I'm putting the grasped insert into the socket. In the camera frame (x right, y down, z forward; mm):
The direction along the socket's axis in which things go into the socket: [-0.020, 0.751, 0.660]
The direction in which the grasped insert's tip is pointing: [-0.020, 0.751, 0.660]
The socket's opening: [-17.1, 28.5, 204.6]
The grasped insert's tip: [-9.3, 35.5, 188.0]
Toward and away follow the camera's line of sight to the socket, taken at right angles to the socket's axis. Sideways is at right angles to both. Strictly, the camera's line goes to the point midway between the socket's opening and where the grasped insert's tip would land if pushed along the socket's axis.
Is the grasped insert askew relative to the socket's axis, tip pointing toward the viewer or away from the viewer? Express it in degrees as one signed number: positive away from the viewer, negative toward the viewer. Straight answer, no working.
0
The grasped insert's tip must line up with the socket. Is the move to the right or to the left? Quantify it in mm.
6.3 mm left
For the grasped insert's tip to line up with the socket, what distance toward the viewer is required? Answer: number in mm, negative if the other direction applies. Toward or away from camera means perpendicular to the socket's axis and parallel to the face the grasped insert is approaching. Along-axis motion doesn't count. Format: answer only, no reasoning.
-17.7
